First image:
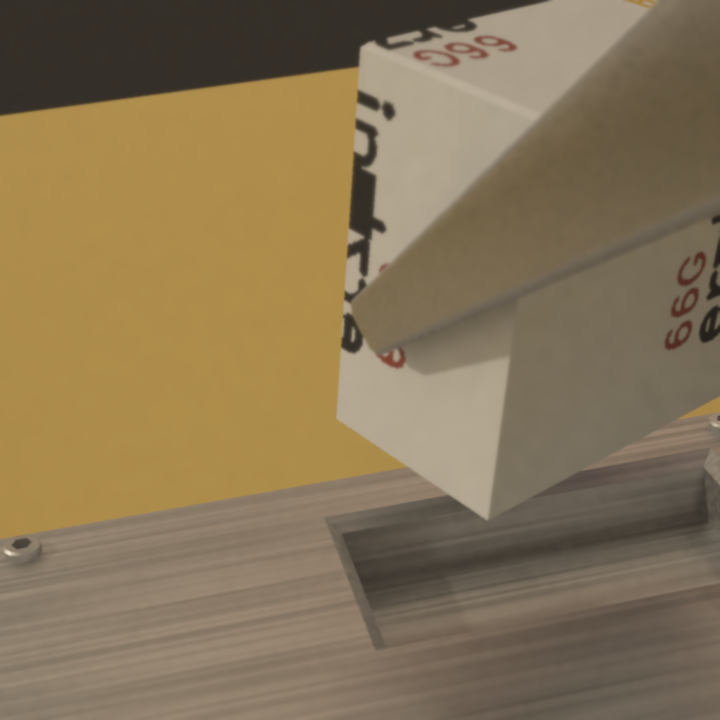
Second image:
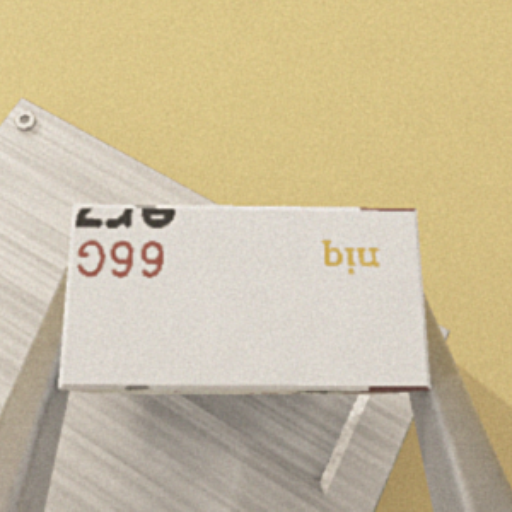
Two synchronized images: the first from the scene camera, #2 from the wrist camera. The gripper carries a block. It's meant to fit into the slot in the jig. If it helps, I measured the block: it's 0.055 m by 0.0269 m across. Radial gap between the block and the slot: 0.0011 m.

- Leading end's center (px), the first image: (555, 400)
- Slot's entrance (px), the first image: (559, 539)
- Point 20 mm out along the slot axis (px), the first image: (557, 414)
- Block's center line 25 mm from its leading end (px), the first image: (582, 232)
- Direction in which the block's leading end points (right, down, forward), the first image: [-0.06, 0.86, 0.51]
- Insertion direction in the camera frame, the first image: [0.07, 0.90, 0.44]
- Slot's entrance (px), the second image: (235, 346)
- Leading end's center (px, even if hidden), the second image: (233, 322)
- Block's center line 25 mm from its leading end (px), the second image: (238, 310)
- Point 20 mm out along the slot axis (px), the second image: (235, 324)
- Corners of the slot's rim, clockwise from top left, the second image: (162, 230), (378, 352), (320, 480), (93, 340)
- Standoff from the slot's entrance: 22.4 mm
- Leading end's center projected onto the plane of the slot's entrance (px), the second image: (233, 346)
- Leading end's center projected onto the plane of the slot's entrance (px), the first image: (557, 540)
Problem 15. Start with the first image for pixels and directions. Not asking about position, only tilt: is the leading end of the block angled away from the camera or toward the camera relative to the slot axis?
Away
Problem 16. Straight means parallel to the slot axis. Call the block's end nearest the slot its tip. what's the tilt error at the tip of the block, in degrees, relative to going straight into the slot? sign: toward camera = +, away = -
-4°
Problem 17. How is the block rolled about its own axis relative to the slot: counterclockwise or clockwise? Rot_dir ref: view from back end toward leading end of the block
Counterclockwise
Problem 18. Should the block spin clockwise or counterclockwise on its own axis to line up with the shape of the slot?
Clockwise
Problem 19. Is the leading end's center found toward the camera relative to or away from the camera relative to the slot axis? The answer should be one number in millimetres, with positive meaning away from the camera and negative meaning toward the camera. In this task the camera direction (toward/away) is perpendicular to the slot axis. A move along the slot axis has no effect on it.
-0.3
